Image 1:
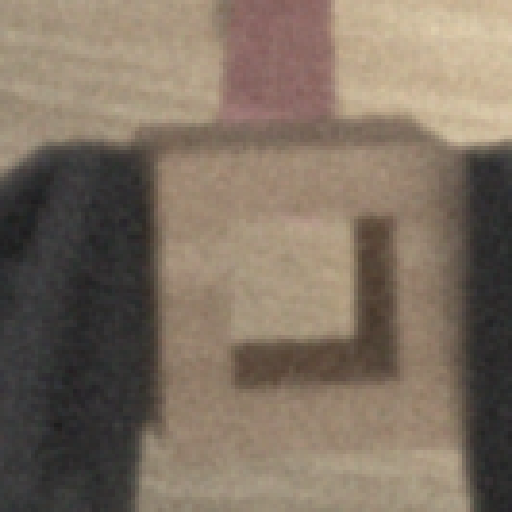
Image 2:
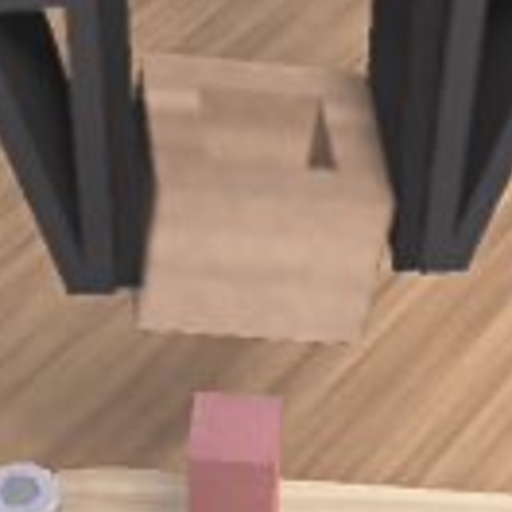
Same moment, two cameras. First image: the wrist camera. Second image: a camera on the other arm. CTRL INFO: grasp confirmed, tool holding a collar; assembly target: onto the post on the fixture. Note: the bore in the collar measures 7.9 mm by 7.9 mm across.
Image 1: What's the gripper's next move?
Tilt the collar's tail end 10° left and 10° to the far side, pivoting on its leading end. Twist it 10° clockwise, as seen from its tail end. Then push it straight on.
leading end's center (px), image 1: (276, 262)
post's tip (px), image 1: (273, 166)
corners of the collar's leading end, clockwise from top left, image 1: (130, 124), (415, 113), (419, 396), (136, 411)
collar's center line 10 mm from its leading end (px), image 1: (311, 300)
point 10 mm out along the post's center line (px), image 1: (271, 225)
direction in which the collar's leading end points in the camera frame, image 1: [-0.14, -0.06, 0.99]
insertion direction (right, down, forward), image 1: [0.03, -0.22, 0.98]
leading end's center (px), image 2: (238, 270)
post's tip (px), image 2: (234, 427)
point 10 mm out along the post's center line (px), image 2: (234, 328)
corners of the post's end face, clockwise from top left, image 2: (195, 391), (281, 396), (274, 464), (186, 458)
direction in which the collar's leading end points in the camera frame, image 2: [-0.17, 0.65, 0.74]
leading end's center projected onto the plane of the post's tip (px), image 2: (238, 427)
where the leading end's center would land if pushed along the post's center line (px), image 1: (278, 167)
